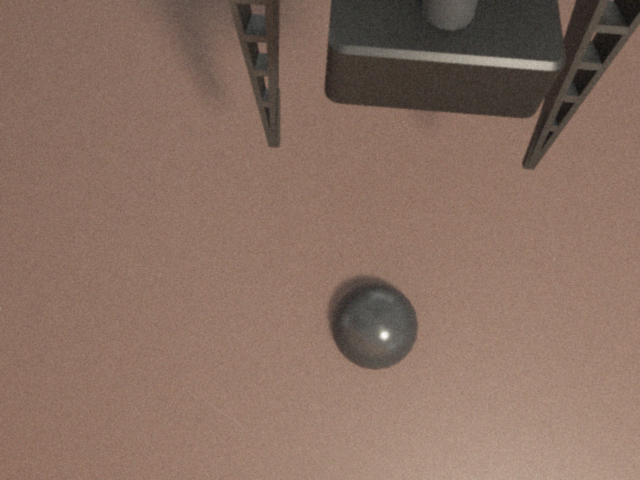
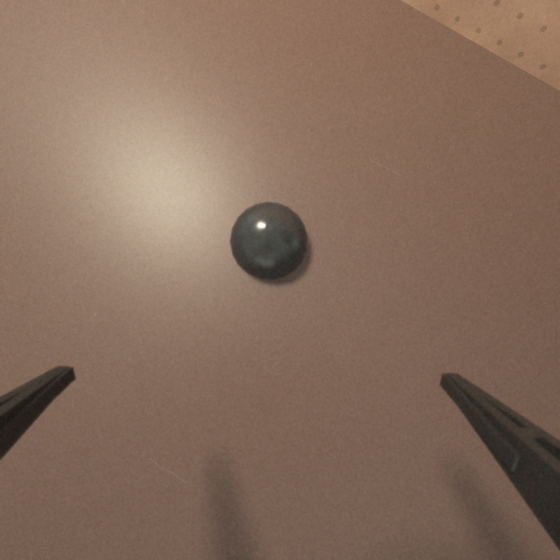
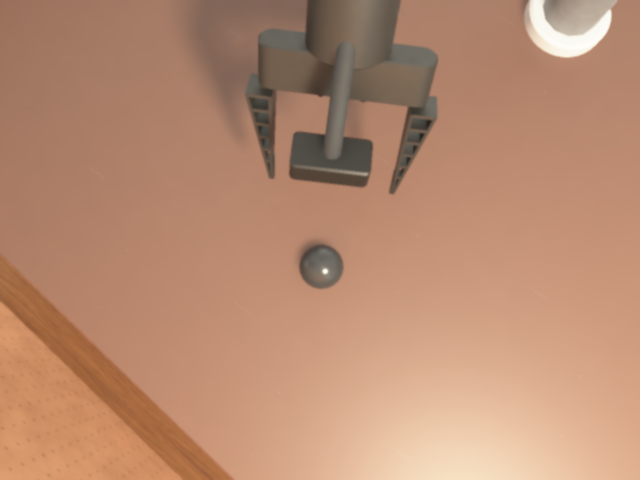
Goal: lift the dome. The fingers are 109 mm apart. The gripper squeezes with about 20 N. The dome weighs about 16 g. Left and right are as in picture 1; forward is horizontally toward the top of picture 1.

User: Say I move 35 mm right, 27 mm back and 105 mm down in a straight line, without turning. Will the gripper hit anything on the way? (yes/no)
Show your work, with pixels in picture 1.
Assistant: Path of the gripper's tip: [400, 155] to [437, 261]
Height above the table: 76 mm to -29 mm
After 83 mm, a finger hits the table at [331, 227].
Answer: yes
